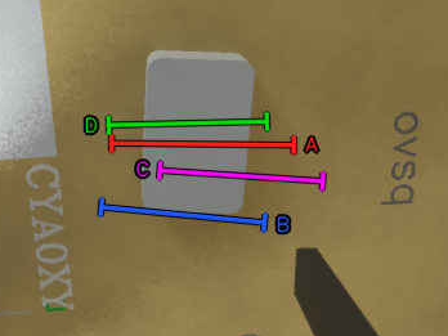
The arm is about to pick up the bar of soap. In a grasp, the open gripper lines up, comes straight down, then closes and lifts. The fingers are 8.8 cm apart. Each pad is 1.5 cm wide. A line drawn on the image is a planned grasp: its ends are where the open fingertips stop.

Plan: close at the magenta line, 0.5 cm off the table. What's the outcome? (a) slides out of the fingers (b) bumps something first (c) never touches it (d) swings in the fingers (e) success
b
